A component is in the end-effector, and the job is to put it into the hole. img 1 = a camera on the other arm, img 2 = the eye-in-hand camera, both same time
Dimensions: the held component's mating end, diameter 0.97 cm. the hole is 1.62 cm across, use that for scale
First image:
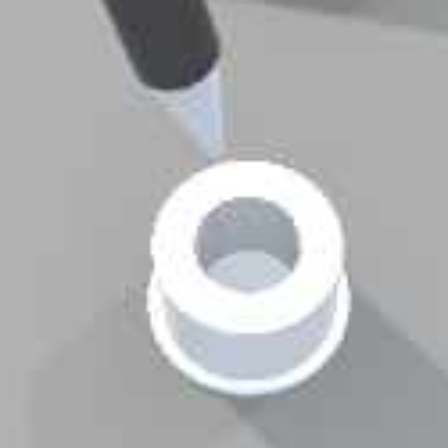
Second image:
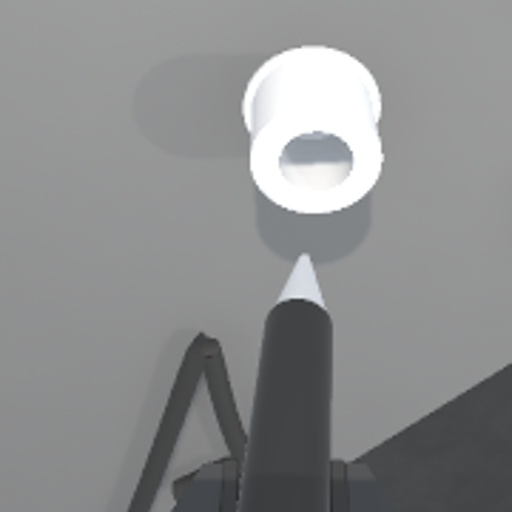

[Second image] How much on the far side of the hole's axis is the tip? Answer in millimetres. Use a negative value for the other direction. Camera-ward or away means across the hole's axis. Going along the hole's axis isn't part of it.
-1.9

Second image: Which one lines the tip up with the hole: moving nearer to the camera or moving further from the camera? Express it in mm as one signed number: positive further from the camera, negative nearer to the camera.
1.9

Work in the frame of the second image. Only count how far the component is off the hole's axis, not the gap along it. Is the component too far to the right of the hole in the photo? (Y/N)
N

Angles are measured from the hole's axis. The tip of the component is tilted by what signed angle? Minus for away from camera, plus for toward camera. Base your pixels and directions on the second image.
-13°

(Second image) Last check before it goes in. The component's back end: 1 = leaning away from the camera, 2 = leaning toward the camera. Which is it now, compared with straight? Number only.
2

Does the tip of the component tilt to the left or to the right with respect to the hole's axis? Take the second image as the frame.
right

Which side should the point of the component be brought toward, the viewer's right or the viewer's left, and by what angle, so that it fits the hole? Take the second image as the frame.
The viewer's left, 4°

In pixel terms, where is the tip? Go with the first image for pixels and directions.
(216, 151)

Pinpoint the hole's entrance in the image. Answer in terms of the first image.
(247, 244)

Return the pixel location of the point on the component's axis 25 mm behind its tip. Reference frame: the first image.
(164, 25)

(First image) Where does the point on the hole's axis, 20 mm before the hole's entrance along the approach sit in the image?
(246, 179)

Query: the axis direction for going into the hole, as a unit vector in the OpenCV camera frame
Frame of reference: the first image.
[-0.02, 0.35, 0.93]

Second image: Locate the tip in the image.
(304, 258)

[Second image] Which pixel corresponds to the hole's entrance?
(316, 162)

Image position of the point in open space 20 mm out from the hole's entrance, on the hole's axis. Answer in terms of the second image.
(321, 228)

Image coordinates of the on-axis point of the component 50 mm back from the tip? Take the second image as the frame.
(285, 487)

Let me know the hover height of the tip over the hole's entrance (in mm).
29.7 mm

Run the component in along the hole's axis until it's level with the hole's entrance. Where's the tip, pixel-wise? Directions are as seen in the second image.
(299, 156)

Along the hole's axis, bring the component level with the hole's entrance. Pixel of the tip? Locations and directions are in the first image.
(222, 251)
